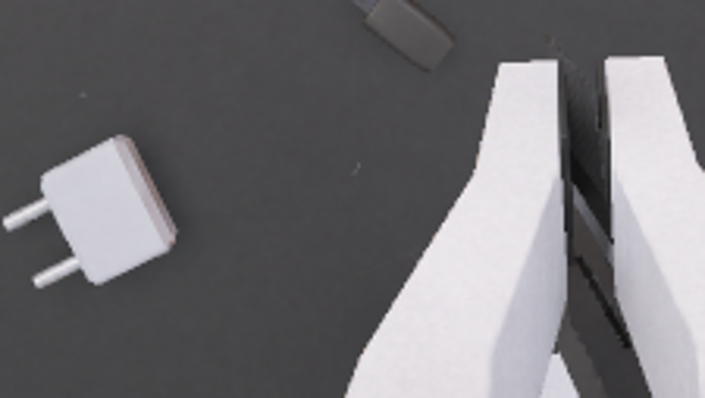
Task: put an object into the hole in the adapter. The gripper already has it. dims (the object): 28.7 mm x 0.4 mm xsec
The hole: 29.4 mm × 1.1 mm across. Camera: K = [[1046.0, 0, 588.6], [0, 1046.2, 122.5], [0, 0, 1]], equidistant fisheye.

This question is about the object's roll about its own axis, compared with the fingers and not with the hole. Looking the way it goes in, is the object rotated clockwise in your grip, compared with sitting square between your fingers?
No
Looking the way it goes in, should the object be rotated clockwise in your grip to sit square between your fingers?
Yes
